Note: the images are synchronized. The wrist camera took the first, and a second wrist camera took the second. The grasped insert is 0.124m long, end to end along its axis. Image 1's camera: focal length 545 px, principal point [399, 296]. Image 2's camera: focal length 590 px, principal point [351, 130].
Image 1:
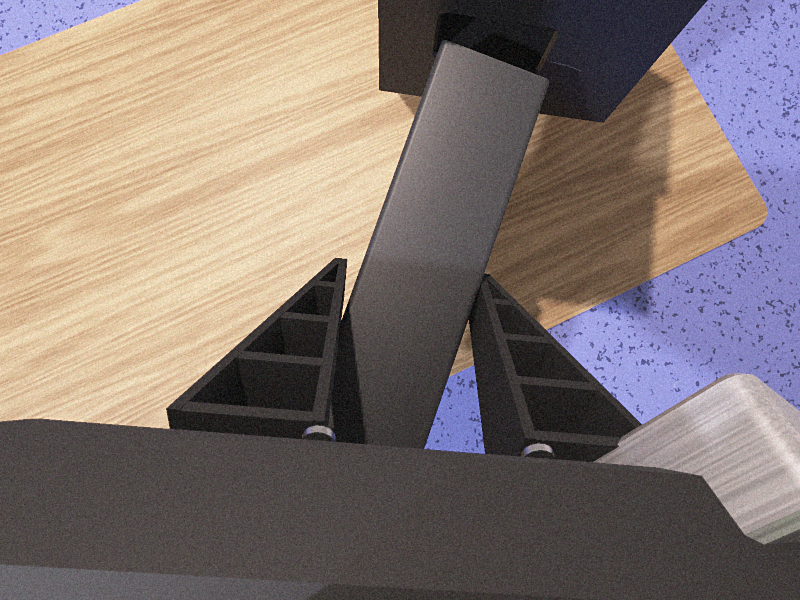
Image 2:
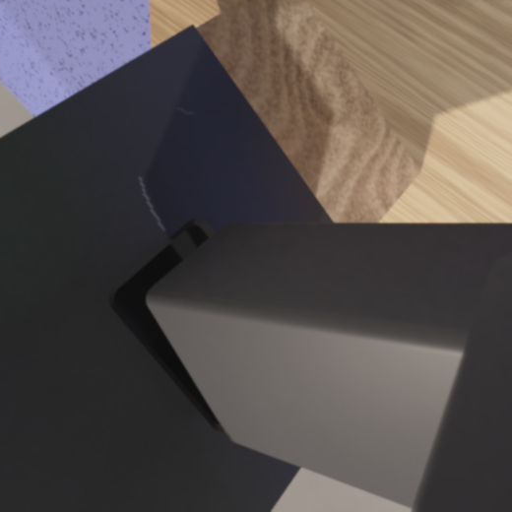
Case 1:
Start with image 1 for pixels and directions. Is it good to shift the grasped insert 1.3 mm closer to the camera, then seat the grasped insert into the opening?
No. That move goes the wrong way. Swing the grasped insert's back end 12° right and 4° closer to the camera, pivoting on its tip. Turn it 4° counterclockwise, as seen from its back end. Move the grasped insert 1.3 mm farther from the camera. Then guide it straight in.
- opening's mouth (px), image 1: [491, 45]
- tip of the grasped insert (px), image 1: [488, 76]
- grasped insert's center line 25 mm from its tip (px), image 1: [458, 162]
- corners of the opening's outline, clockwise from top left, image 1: [441, 14], [556, 31], [536, 72], [435, 57]
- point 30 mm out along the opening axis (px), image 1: [479, 148]
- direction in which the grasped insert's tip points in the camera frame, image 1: [0.33, -0.94, 0.07]
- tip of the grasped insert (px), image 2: [233, 330]
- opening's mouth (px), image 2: [210, 322]
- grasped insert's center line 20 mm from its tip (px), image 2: [328, 347]
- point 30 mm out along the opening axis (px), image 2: [311, 328]
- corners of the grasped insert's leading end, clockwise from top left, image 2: [141, 295], [231, 218], [305, 357], [234, 447]
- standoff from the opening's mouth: 10.0 mm
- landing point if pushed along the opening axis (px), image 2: [205, 328]
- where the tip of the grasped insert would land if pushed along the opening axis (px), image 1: [492, 42]

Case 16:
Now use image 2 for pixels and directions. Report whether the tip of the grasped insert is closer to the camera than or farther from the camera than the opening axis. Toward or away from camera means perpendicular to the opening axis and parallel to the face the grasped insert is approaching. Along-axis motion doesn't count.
closer

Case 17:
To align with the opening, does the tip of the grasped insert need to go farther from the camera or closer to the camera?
farther

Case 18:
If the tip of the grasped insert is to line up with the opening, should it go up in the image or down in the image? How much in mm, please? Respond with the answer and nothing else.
1.0 mm up

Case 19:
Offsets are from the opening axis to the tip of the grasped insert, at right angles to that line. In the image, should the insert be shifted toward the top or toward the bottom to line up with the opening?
Toward the top
